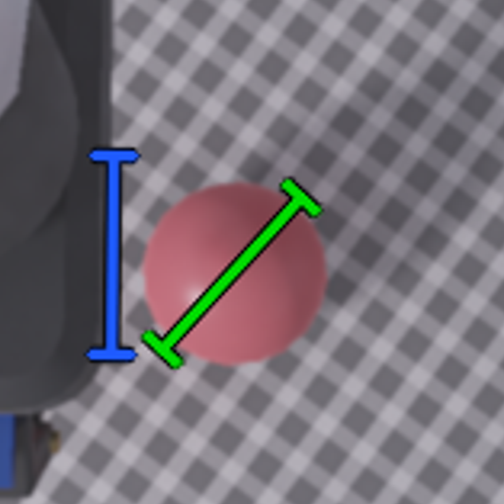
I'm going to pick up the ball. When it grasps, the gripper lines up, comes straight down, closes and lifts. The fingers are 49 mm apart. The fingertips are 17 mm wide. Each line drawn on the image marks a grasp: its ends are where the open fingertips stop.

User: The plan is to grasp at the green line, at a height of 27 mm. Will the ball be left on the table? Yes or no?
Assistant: No
